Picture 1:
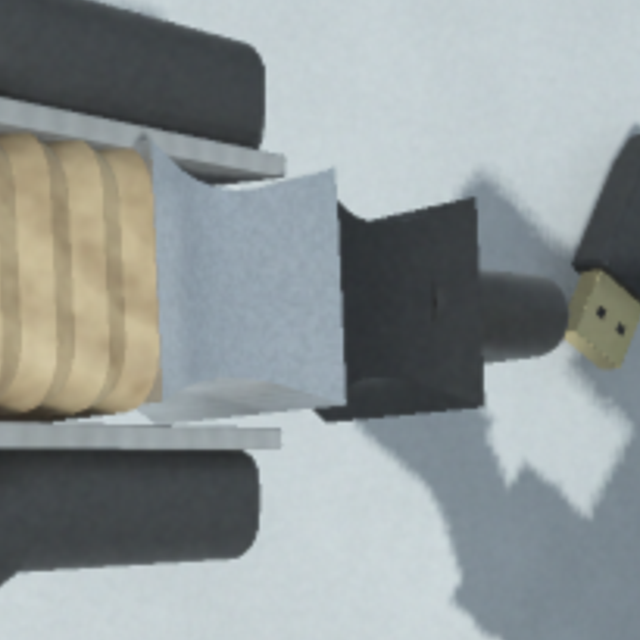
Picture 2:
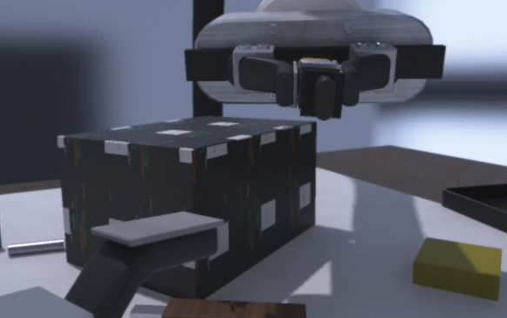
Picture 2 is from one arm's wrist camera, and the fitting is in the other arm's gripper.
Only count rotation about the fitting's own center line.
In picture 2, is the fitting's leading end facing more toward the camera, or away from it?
toward
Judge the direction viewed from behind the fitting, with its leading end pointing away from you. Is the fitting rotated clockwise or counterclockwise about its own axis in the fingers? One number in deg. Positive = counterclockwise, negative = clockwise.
4
